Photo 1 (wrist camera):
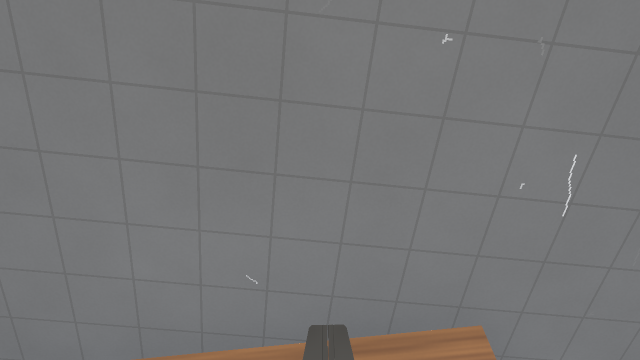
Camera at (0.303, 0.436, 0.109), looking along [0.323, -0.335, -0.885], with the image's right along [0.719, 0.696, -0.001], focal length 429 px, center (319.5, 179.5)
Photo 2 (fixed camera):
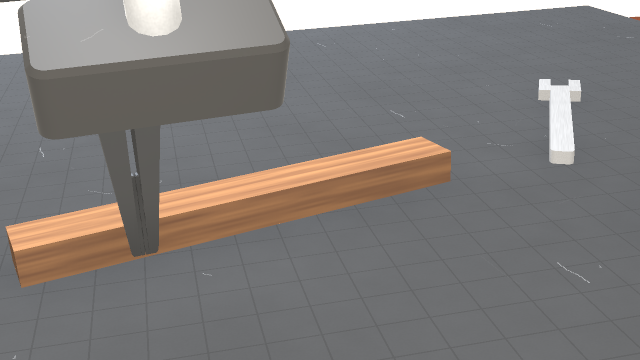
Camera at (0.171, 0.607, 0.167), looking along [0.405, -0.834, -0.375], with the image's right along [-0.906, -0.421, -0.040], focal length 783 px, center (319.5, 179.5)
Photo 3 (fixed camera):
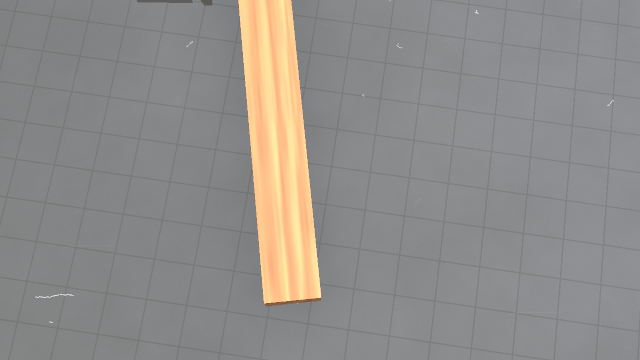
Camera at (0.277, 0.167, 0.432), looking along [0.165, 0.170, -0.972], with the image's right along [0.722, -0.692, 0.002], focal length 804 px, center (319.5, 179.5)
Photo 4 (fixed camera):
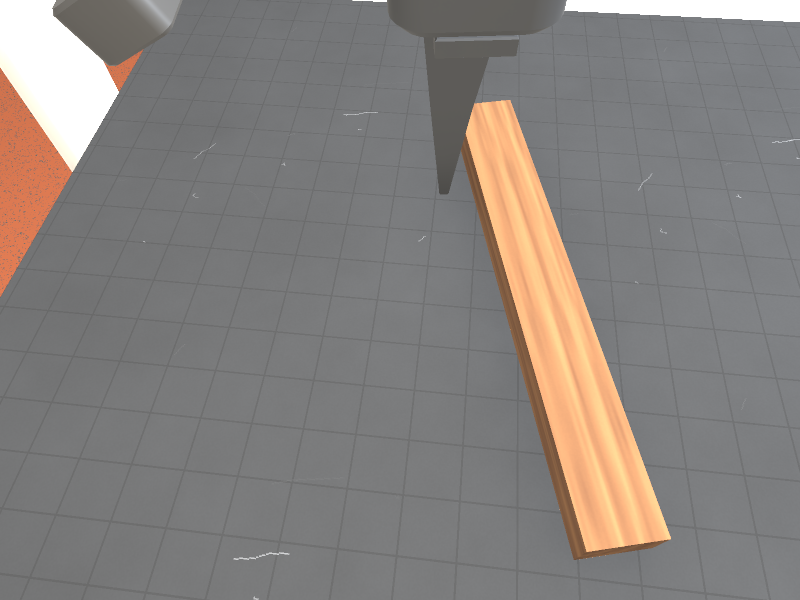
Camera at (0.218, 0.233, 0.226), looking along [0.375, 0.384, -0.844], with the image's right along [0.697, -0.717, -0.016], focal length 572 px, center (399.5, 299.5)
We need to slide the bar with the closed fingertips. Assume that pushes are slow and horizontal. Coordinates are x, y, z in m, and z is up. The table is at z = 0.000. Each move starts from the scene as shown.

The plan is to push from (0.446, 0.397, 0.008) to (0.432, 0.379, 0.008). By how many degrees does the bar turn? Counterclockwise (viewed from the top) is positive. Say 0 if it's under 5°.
0

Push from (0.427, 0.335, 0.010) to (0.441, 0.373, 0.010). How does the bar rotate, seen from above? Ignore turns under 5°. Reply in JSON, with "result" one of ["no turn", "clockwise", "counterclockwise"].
{"result": "no turn"}
